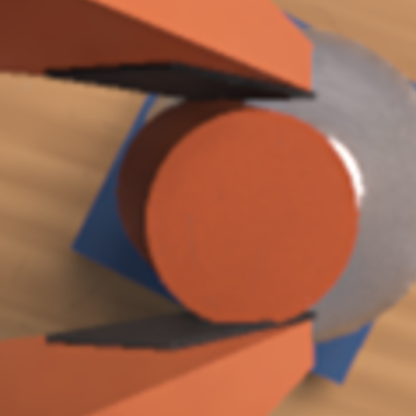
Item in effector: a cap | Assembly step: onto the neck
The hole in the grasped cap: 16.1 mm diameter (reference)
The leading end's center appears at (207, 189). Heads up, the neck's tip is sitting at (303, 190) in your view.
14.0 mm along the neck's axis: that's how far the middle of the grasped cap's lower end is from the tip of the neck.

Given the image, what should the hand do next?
Tilt the cap's rear end 13° left and 7° toward the top of the picture, pivoting on its leading end. Shift the cap 11 mm right. Then push it straight on.
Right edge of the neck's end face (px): (363, 189)
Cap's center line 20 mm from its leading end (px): (252, 218)
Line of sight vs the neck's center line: 4°
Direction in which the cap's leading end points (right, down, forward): [-0.39, -0.17, 0.90]
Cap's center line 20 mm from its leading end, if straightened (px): (204, 193)
